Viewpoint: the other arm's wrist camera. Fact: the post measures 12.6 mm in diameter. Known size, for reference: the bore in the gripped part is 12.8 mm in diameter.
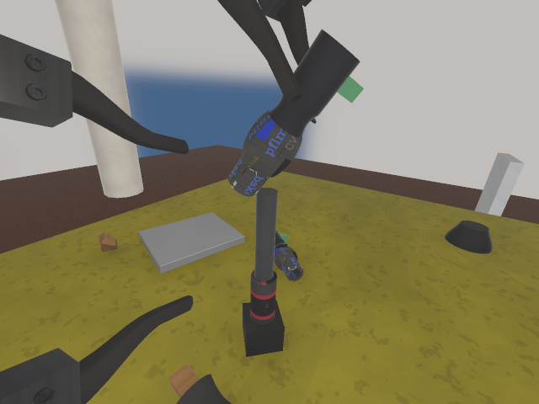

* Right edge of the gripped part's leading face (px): (257,191)
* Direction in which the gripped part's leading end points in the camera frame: [-0.54, 0.65, 0.54]
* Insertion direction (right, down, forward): [-0.04, 0.92, 0.38]
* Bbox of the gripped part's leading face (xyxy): [228, 173, 257, 197]
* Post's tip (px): (267,191)
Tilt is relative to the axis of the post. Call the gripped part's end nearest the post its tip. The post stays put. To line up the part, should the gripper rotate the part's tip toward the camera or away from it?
Rotate the tip 18° toward the camera.
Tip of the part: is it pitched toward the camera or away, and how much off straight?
Away, 18°
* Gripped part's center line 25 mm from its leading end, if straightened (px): (242,138)
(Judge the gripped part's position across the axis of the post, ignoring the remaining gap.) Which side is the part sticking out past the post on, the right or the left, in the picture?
left
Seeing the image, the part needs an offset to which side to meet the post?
The right
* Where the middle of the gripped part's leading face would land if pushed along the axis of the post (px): (242,193)
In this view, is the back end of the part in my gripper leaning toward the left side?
No
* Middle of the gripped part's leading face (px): (242,184)
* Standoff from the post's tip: 5.1 mm
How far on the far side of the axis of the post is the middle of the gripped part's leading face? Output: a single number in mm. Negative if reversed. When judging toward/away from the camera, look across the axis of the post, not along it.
-4.9
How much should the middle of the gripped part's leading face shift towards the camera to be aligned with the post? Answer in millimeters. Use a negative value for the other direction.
-4.9
